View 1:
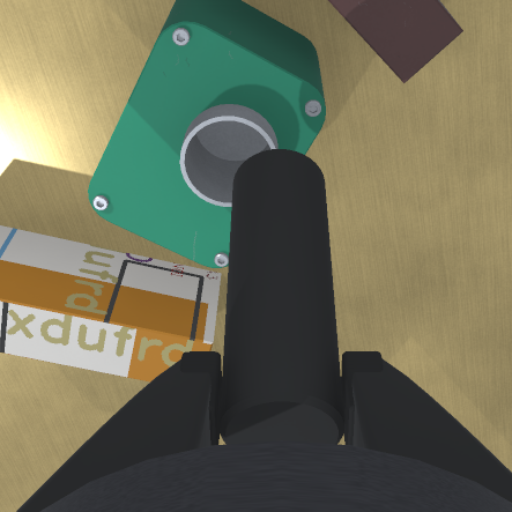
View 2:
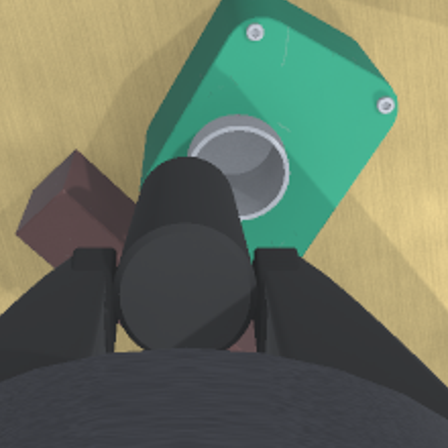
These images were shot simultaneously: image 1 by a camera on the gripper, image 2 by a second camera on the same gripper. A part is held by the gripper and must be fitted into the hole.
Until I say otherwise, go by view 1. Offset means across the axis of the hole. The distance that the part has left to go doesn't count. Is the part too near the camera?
Yes
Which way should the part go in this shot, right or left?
It should go left.
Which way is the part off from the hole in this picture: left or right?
right
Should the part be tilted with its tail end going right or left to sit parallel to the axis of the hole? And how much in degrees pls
left, 1°
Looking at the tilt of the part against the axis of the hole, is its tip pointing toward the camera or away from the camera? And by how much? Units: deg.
toward, 13°
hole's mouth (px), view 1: x=229, y=163
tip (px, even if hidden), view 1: x=278, y=184
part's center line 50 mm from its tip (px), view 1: x=280, y=324
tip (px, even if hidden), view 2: x=186, y=202
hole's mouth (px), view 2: x=238, y=174
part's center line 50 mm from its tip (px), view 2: x=185, y=252
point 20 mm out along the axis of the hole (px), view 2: x=242, y=204
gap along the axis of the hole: 16.5 mm
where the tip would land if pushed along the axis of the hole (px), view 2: x=186, y=178
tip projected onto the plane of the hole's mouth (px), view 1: x=278, y=159
